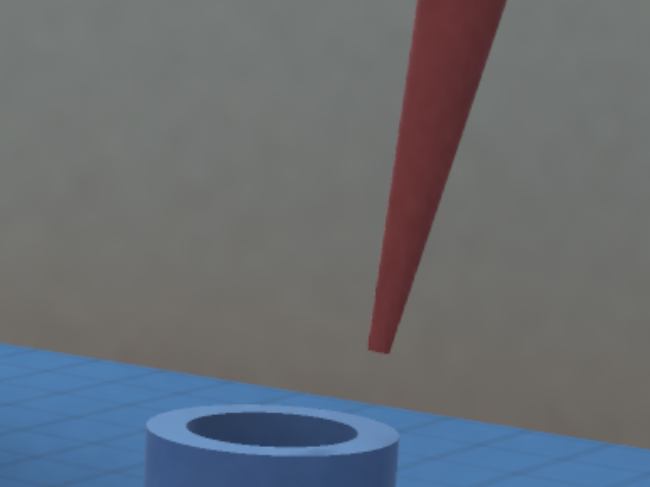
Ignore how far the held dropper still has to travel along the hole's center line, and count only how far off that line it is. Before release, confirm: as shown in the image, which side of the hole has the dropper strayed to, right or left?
Right

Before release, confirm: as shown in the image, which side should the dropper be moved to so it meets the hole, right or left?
Left

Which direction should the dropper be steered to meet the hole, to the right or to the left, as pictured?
It should be steered to the left.

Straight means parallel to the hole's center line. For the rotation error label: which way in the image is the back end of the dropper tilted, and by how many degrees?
Right, 10°

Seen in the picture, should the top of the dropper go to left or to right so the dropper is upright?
left

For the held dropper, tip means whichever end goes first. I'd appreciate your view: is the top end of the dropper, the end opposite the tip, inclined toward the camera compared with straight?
No

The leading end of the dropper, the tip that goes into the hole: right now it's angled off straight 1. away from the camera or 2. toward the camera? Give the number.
2

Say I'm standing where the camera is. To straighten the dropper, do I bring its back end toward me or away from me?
Toward
